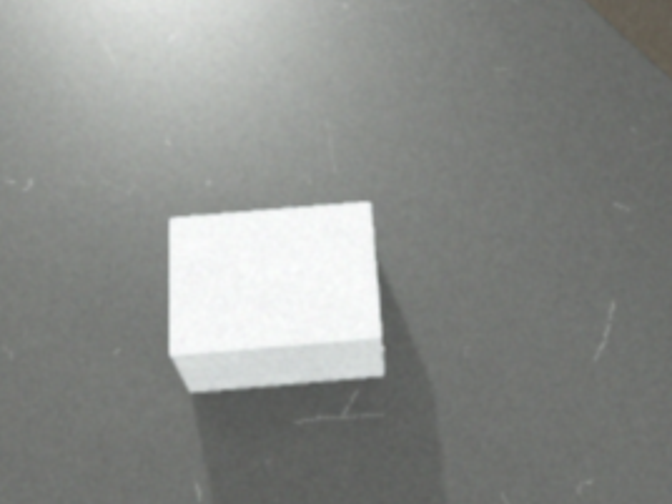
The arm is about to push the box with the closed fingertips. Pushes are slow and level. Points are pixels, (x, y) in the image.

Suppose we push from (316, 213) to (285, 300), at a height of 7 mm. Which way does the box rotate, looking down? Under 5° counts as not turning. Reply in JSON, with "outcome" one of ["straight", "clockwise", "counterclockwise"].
{"outcome": "straight"}
